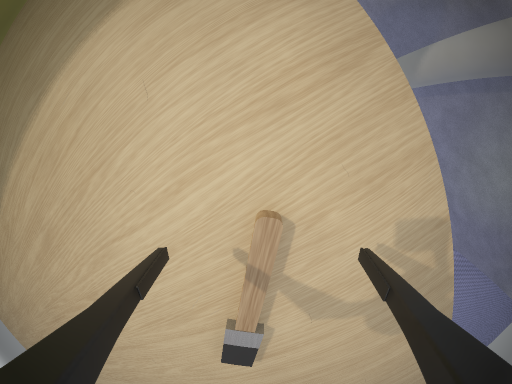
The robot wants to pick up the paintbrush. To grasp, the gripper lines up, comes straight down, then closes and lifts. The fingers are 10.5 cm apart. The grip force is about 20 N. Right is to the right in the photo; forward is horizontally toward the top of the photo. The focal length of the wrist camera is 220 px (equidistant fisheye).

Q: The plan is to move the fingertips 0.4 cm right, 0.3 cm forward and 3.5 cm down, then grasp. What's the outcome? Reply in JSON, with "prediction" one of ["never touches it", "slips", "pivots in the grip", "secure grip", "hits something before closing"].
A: {"prediction": "secure grip"}
